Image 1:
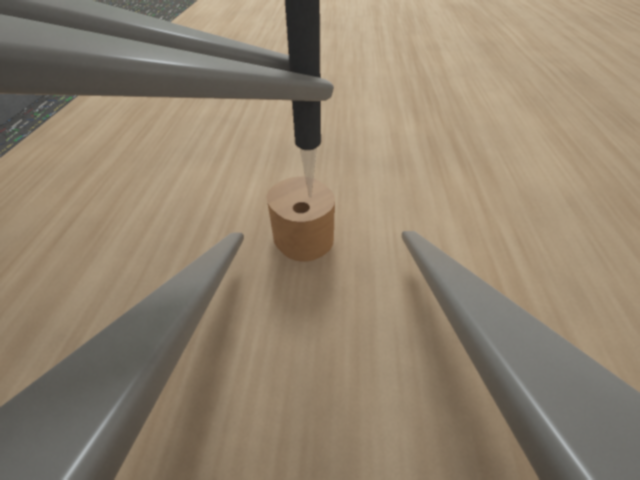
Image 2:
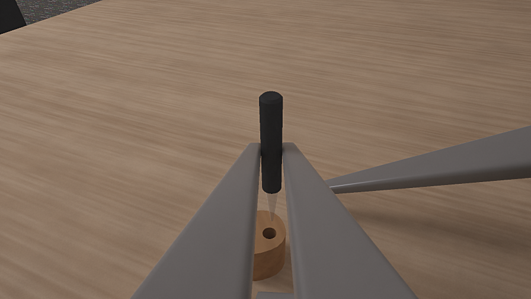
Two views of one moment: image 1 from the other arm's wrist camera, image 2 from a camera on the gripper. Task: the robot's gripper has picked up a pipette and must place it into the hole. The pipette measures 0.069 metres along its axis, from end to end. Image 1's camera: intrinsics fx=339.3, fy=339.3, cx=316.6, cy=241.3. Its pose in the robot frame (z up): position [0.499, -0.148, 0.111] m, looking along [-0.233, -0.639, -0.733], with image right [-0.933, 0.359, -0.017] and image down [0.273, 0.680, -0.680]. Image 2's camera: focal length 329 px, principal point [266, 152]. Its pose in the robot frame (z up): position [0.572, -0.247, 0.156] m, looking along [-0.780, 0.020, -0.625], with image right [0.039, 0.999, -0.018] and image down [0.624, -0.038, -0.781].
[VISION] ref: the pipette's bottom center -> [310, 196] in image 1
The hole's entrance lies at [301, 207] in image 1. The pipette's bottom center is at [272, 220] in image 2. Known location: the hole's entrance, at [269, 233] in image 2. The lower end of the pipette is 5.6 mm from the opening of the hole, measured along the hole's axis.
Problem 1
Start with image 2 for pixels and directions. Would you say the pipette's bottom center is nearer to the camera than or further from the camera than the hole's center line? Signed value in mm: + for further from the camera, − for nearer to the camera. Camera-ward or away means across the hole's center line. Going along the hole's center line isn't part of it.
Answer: +3.4

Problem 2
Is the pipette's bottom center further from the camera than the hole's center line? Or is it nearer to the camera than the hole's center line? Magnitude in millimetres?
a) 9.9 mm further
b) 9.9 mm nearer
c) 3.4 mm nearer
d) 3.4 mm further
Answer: d

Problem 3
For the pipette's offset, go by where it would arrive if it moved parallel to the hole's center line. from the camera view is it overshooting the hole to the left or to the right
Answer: to the right

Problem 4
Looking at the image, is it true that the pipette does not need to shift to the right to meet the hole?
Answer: Yes
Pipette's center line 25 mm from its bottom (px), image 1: [307, 136]
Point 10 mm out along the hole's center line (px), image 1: [299, 187]
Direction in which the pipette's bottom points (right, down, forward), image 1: [0.02, 0.68, 0.73]
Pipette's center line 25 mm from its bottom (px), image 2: [271, 183]
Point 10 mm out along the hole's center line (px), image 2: [269, 219]
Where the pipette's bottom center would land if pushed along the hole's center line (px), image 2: [272, 227]
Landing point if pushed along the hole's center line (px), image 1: [310, 207]
